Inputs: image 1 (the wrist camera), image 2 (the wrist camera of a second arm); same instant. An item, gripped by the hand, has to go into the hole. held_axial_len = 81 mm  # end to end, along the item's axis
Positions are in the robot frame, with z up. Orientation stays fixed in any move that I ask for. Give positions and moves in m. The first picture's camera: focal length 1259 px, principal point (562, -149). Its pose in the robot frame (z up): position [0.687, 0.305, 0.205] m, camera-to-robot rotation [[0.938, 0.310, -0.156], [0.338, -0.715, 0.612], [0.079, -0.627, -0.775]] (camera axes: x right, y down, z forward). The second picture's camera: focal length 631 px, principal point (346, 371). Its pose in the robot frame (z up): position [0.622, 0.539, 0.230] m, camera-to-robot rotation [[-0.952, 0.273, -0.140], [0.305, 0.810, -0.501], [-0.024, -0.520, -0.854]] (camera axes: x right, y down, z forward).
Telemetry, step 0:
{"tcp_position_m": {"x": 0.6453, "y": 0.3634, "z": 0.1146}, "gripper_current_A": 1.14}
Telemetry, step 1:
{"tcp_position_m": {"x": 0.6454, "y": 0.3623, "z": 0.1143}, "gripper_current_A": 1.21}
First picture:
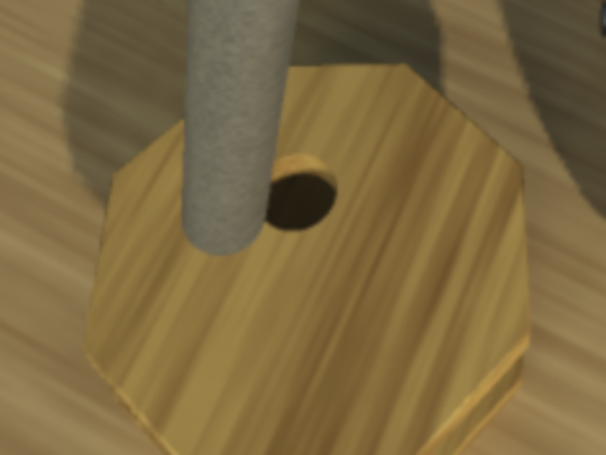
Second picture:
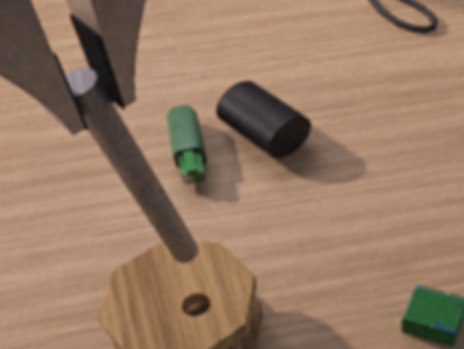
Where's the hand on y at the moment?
0.3623 m
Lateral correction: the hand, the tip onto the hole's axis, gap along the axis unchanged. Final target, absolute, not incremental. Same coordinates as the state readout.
{"x": 0.6477, "y": 0.3750, "z": 0.1143}
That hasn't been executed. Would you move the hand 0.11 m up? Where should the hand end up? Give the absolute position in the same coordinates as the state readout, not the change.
{"x": 0.6454, "y": 0.3623, "z": 0.2243}
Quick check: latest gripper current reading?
1.21 A
